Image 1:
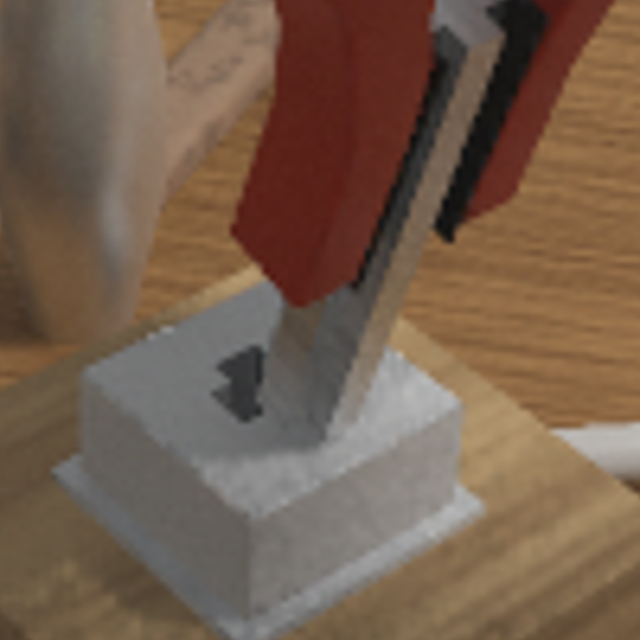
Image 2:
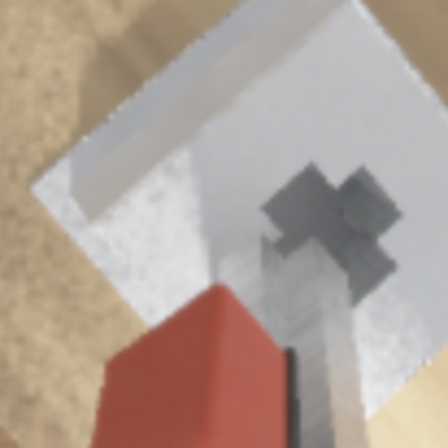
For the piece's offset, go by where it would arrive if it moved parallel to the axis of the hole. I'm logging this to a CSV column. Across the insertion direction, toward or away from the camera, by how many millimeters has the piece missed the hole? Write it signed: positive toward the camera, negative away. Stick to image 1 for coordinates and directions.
4
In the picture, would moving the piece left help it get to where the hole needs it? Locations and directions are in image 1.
Yes
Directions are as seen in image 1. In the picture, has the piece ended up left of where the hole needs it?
No
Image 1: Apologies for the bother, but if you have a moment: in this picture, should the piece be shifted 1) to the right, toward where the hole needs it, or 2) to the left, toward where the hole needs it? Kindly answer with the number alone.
2
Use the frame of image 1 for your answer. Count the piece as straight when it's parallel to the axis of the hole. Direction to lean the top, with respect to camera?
Away from the camera.
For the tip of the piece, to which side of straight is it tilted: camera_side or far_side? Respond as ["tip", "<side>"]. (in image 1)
["tip", "far_side"]
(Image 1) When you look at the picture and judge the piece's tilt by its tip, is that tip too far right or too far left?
The tip is too far left.
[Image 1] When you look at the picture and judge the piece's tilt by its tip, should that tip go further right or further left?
The tip should go further right.
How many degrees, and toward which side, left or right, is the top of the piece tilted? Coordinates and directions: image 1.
10.1 degrees, right
